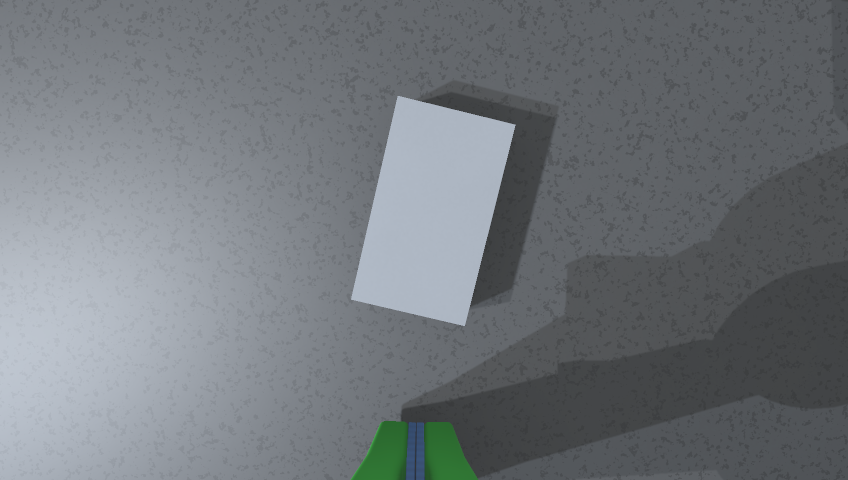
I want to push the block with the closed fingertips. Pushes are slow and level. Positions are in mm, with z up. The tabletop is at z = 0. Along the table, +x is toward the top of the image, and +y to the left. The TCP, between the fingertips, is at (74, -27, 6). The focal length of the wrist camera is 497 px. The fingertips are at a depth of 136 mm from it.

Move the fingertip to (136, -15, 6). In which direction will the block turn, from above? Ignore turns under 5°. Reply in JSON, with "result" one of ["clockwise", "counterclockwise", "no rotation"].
{"result": "clockwise"}

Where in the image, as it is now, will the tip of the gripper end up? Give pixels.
(370, 234)

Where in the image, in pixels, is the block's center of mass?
(431, 212)
